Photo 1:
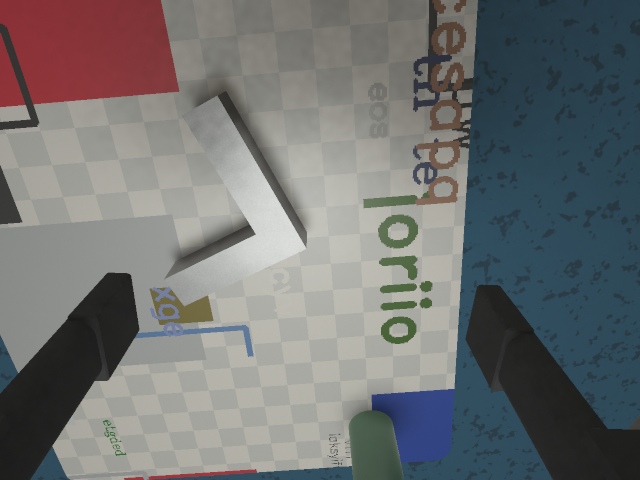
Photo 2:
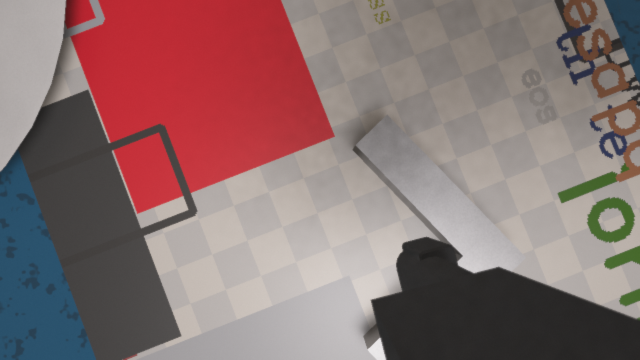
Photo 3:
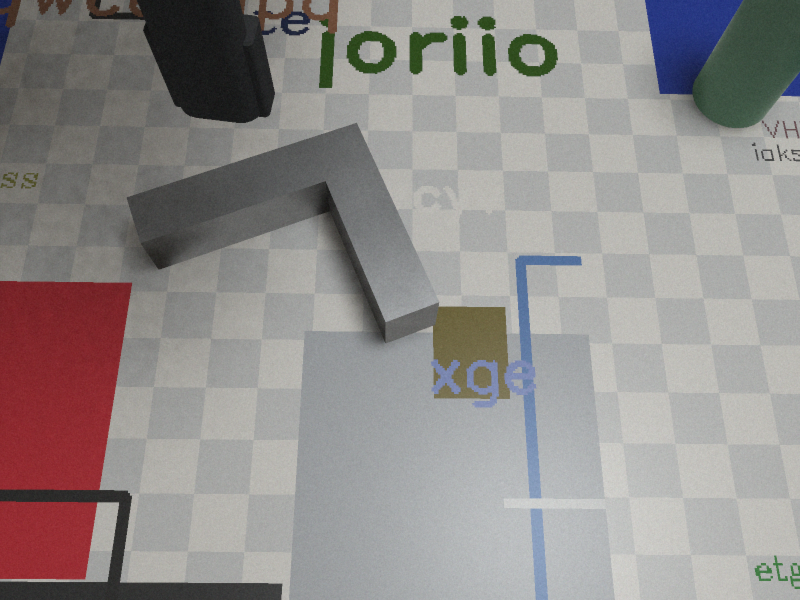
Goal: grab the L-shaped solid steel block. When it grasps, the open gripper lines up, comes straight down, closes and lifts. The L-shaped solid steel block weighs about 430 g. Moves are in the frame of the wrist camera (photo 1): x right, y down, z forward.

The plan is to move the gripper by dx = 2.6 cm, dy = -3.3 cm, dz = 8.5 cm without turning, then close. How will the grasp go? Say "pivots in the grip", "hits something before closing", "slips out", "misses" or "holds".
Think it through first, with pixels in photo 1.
Open fingertips: (256, 213) and (463, 221)
Their height above the table: 1.3 cm
Way in: a finger hits the L-shaped solid steel block at (241, 199).
Answer: hits something before closing
